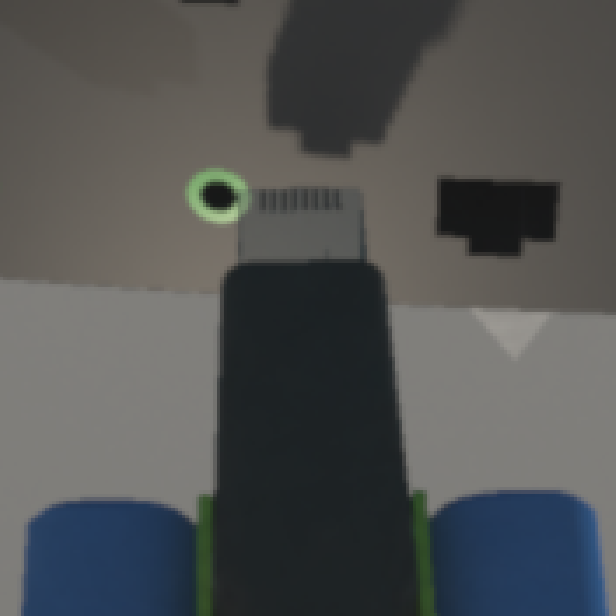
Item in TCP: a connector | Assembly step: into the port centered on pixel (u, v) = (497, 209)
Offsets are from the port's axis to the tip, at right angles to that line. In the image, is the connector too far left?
Yes
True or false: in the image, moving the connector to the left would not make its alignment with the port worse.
False
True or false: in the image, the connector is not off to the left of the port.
False
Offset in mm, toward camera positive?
2.6 mm
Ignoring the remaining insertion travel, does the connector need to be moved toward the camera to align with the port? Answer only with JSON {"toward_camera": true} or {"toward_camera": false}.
{"toward_camera": false}
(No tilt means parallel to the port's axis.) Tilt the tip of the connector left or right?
Right
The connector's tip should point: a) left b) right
b
